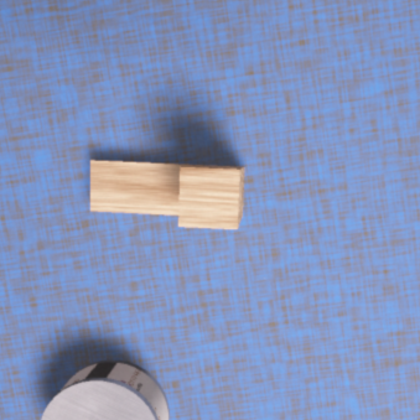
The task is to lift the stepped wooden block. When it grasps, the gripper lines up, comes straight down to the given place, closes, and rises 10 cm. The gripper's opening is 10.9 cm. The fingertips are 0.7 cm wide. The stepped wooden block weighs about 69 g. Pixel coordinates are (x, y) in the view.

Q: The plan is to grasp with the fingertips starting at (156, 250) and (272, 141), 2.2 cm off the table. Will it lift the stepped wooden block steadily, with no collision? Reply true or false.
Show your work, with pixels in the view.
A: Way in: clear.
The fingers overlap it by 4.3 cm from their tips.
Width at the pads: 4.9 cm
Once gripped, the pads press on it head-on.
Weight: about 69 g
Center of mass: (192, 192), 1.6 cm horizontally from the middle of where it's gripped
The pads can hold that.
Answer: true
